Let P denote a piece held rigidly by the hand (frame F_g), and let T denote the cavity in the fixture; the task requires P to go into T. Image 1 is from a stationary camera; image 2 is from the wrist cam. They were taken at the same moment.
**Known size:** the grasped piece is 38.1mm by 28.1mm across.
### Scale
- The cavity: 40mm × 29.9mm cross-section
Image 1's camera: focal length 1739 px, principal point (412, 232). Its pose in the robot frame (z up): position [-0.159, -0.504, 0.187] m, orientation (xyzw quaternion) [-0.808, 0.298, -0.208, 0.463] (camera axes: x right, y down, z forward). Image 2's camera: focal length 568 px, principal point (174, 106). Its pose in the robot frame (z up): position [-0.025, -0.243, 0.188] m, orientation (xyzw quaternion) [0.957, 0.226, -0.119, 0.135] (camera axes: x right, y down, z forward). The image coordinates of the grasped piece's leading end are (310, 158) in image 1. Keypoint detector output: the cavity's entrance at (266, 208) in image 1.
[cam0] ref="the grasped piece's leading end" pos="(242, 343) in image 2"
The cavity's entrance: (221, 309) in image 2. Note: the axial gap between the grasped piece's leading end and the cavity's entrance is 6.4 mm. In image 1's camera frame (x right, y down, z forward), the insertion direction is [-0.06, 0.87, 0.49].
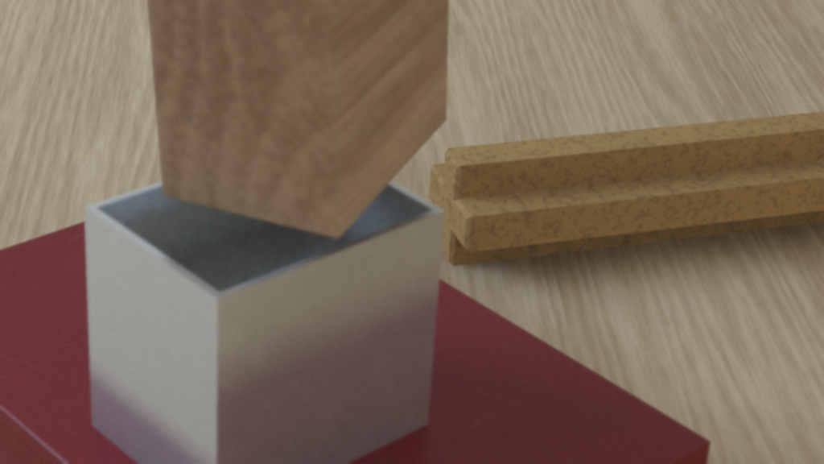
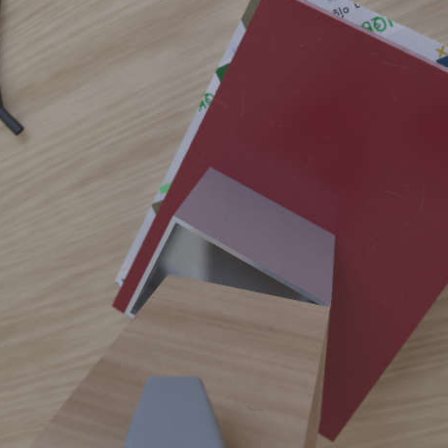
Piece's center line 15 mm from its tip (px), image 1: (307, 68)
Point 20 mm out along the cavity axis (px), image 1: (269, 85)
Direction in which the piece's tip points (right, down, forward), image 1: [-0.01, 0.85, 0.53]
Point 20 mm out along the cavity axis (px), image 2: (201, 359)
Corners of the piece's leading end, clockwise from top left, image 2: (170, 275), (328, 307), (318, 415), (167, 374)
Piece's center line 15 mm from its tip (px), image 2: (225, 382)
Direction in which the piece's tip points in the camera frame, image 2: [0.35, -0.17, 0.92]
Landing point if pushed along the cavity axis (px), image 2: (247, 328)
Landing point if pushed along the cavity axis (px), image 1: (308, 196)
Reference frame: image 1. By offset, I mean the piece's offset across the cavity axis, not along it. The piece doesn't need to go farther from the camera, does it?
No, it doesn't.
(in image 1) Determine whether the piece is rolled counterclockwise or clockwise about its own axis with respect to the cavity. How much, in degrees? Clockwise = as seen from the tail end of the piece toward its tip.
23.6° counterclockwise
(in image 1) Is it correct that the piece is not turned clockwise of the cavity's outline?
Yes
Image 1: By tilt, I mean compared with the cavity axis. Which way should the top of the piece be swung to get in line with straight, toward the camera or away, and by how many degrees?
Away from the camera, 2.5°
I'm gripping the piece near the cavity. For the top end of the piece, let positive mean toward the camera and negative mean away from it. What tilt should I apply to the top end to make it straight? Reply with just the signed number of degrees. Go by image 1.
-2.5
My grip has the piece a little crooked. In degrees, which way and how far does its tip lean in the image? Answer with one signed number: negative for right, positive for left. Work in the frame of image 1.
-3.2°
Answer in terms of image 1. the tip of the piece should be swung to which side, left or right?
left
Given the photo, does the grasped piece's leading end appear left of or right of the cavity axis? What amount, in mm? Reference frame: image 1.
6 mm right
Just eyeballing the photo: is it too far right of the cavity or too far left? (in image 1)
It's too far right.
